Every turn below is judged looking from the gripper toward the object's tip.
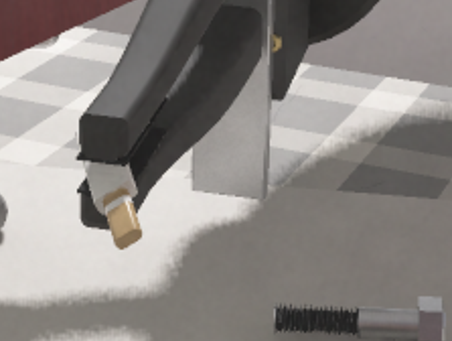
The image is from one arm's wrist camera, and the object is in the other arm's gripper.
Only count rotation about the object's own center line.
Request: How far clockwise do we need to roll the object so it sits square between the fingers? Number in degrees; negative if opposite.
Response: -29.9
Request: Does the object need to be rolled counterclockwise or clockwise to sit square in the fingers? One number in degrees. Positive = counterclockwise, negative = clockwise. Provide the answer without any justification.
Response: 29.9
